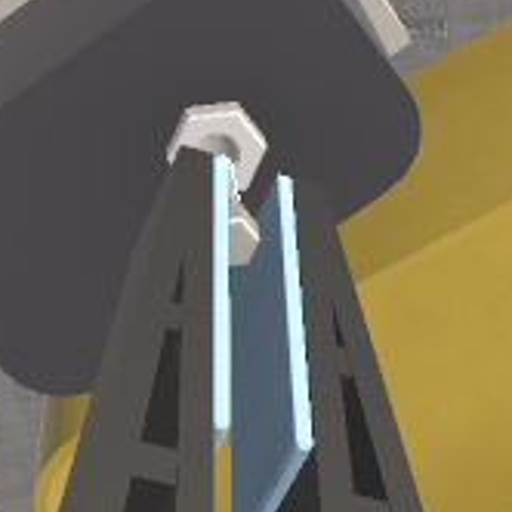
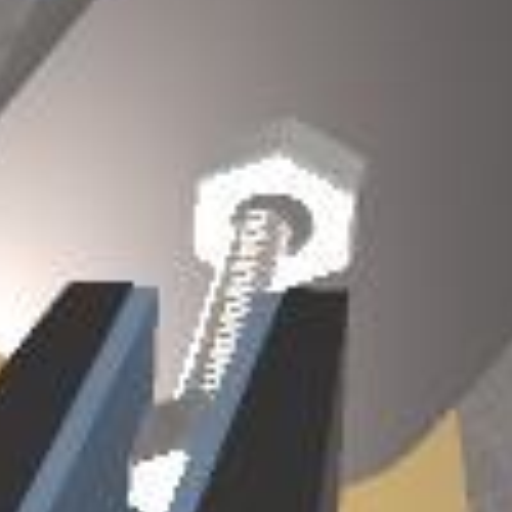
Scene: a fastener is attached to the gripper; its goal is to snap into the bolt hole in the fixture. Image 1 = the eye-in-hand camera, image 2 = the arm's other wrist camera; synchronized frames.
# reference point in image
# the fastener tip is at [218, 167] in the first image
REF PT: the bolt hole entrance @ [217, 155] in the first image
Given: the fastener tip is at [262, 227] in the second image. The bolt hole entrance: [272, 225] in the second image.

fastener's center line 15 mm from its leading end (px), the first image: [227, 228]
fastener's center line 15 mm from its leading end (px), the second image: [194, 432]
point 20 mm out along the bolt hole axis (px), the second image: [183, 506]
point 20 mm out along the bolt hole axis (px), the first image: [229, 236]
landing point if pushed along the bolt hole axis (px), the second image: [266, 213]
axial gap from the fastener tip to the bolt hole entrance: 1 mm
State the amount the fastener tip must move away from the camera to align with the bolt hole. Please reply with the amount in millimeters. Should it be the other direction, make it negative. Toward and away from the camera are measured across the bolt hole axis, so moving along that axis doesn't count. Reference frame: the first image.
-1
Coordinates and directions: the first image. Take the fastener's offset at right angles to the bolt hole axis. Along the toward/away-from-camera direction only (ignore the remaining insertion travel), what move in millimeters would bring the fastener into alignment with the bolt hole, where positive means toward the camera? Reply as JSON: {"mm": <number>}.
{"mm": 1}
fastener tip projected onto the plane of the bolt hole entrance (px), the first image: [217, 163]
